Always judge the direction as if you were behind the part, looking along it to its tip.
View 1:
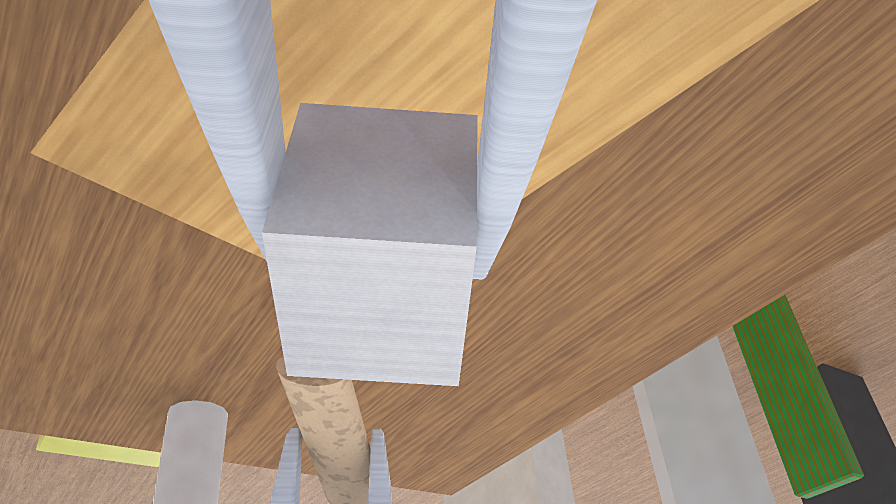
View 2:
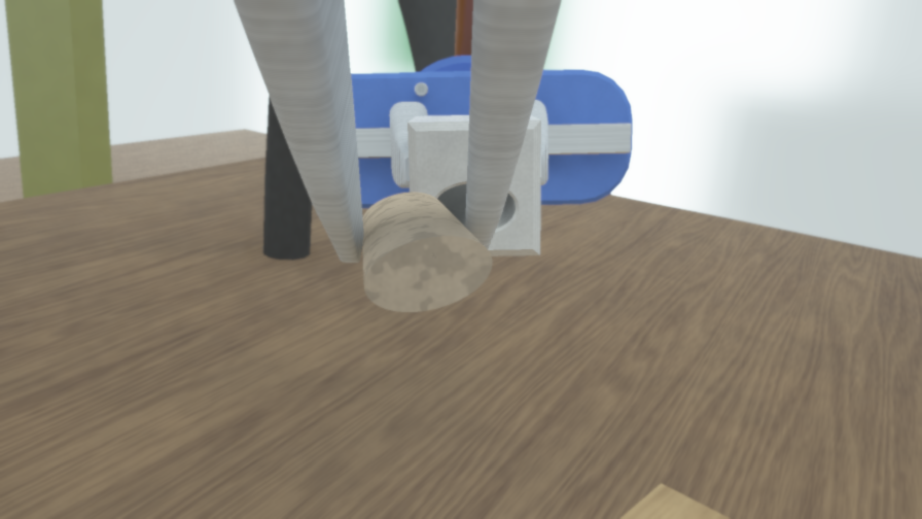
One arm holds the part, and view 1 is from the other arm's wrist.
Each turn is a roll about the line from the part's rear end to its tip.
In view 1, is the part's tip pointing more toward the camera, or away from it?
Toward
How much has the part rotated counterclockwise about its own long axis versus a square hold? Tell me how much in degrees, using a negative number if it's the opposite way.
+15
